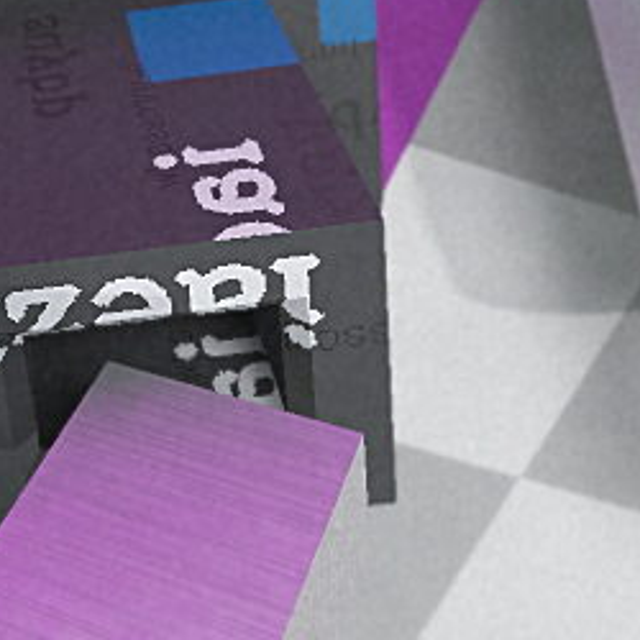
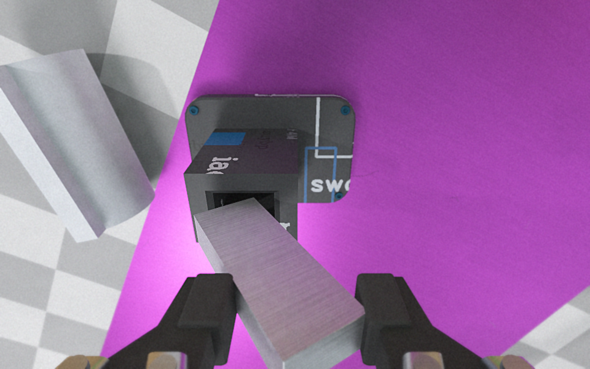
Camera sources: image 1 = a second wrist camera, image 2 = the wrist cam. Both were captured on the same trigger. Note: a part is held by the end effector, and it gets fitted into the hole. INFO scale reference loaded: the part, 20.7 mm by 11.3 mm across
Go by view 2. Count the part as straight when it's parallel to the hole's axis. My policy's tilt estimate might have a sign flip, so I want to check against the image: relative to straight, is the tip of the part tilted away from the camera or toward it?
The tip is tilted away from the camera.
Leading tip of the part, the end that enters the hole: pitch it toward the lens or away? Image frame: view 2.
Toward the lens
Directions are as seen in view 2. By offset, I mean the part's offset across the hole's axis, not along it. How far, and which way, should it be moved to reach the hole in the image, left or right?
5 mm right
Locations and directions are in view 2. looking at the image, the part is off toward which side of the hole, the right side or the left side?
the left side
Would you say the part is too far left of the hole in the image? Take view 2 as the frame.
Yes
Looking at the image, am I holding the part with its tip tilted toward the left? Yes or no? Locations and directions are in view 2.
Yes
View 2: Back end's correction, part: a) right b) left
b
